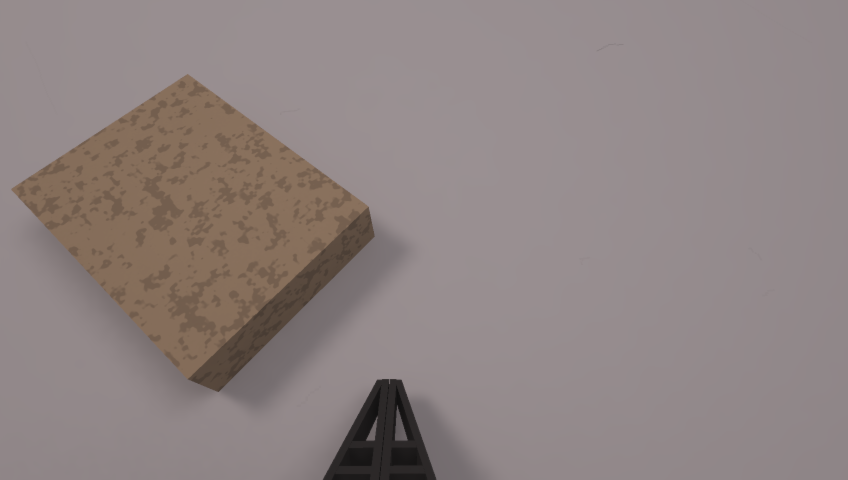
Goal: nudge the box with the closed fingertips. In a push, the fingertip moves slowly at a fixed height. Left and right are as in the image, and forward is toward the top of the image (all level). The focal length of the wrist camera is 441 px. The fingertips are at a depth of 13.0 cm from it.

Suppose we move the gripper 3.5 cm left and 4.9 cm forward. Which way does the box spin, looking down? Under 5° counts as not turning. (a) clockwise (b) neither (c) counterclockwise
c
